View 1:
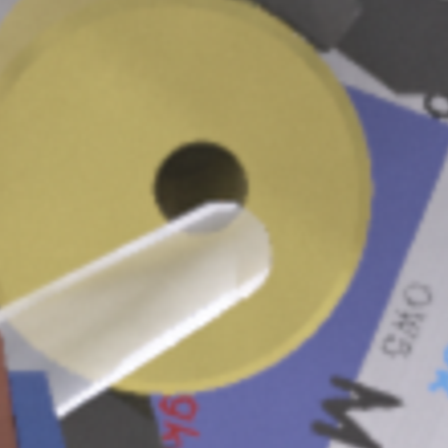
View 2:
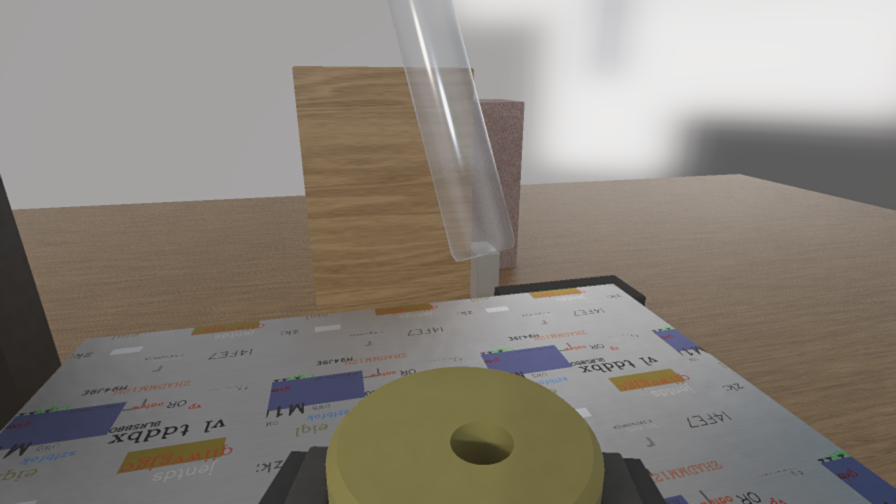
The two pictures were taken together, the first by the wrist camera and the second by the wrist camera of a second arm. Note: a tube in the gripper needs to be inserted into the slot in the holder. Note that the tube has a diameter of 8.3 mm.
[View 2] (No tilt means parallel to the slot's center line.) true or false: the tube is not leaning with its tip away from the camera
true
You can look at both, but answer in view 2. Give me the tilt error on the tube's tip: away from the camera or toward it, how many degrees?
Toward the camera, 20°
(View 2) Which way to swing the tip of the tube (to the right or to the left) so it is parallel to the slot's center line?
Left
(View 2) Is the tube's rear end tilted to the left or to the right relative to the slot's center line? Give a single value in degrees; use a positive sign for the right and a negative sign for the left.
-16
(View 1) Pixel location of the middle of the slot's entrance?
[200, 188]
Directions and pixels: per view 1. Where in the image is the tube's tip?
[228, 248]
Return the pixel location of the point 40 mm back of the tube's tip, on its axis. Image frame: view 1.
[31, 361]
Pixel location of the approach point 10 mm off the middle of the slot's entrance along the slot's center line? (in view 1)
[209, 206]
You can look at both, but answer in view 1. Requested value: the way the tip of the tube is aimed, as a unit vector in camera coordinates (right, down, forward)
[0.48, -0.26, 0.84]
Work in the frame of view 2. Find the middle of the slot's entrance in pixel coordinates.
[481, 441]
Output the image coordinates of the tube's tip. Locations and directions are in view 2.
[485, 254]
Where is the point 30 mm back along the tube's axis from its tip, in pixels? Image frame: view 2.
[427, 31]
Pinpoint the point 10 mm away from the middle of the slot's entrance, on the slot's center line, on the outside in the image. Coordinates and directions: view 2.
[483, 382]
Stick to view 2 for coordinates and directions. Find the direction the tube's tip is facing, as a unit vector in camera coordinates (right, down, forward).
[0.25, 0.97, -0.05]
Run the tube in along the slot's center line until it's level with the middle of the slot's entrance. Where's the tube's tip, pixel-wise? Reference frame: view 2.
[480, 442]
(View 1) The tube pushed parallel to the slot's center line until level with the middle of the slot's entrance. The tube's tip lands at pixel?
[200, 190]
